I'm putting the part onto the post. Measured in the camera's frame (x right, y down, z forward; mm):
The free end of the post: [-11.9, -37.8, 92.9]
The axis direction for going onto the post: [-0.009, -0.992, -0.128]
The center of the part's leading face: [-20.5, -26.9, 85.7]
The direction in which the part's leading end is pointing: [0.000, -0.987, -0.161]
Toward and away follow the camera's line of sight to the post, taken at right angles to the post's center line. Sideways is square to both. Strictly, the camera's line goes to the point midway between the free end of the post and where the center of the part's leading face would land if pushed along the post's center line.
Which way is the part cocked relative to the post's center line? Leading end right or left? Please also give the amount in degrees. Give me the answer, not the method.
Right, 0.2°
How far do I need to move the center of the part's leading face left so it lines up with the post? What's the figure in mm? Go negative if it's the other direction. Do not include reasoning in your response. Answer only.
-10.0
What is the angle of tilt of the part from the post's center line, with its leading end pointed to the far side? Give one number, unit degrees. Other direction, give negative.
-2.0
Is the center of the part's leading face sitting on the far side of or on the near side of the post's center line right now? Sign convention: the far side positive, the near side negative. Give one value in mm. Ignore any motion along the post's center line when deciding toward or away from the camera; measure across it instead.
-6.9
